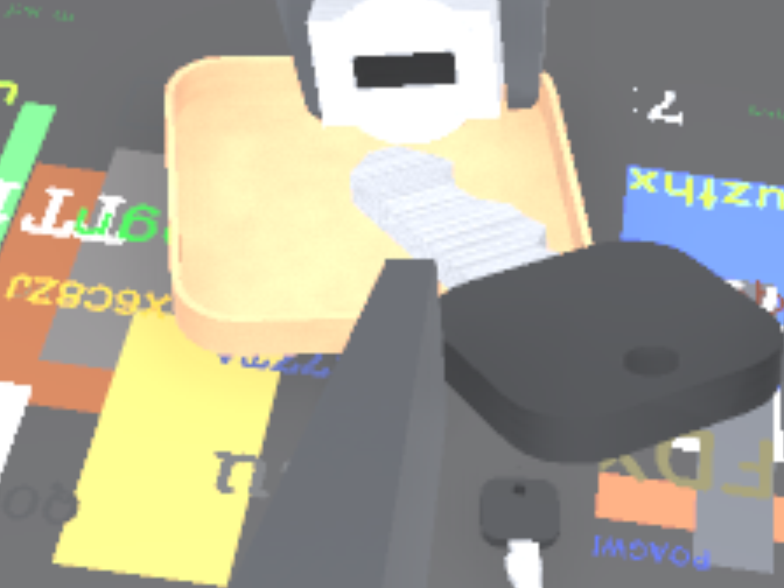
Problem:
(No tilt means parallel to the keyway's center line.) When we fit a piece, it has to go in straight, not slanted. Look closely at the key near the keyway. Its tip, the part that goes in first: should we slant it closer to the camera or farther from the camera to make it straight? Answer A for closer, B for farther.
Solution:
A
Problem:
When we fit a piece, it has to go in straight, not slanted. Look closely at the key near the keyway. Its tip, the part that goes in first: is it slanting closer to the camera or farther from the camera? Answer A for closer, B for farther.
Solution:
B
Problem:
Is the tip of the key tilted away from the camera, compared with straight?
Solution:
Yes
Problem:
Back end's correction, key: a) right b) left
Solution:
b
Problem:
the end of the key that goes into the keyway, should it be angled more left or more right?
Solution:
right
